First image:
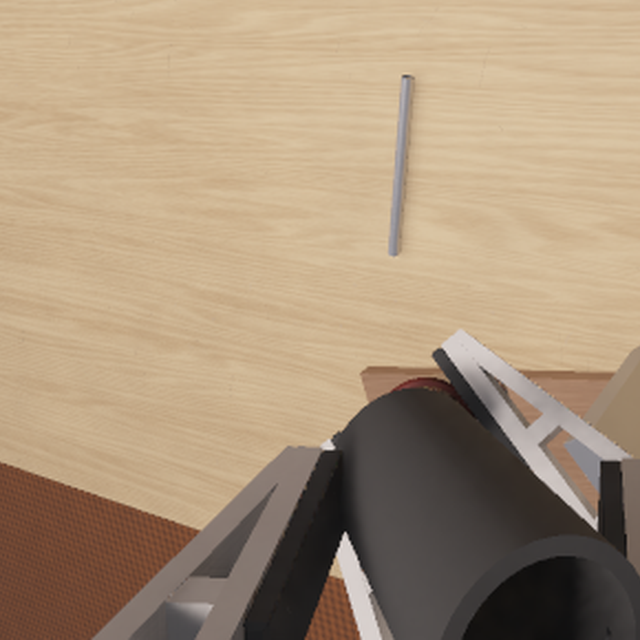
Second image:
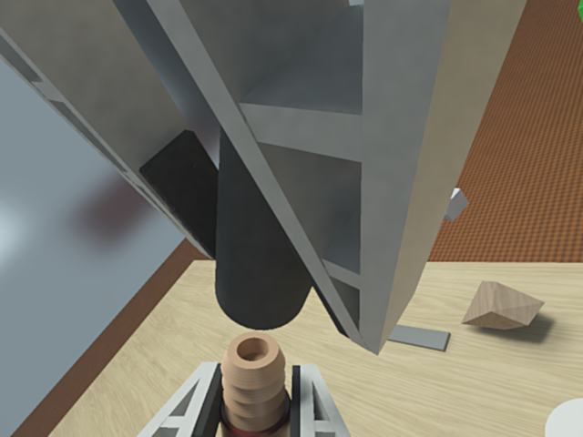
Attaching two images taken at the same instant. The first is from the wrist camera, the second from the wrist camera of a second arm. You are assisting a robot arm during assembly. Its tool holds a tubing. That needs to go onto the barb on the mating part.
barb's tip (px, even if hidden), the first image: [404, 446]
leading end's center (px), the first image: [405, 463]
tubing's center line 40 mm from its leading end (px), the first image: [523, 625]
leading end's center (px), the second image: [261, 286]
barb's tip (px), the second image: [253, 348]
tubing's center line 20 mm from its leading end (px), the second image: [275, 228]
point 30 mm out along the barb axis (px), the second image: [247, 236]
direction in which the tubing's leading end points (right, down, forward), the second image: [-0.18, 0.64, 0.75]
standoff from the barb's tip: 19.3 mm
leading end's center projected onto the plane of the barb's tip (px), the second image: [263, 356]
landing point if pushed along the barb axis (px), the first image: [429, 447]

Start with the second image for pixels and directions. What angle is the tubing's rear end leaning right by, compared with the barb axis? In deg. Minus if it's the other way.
7

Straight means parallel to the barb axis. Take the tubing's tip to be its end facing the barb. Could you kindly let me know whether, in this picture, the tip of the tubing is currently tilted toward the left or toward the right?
The tip is tilted toward the left.

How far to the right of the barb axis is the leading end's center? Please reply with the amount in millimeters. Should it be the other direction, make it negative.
2.4

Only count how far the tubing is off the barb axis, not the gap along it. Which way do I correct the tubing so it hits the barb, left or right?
left

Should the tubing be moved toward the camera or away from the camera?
away from the camera

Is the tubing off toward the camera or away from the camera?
toward the camera

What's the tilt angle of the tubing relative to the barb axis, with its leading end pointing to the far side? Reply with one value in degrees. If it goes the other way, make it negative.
28

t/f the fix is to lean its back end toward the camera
false

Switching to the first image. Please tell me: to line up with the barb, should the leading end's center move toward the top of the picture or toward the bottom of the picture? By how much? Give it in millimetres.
up, 0.1 mm

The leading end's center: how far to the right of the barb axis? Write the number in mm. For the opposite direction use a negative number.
3.7

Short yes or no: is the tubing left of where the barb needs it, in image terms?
No
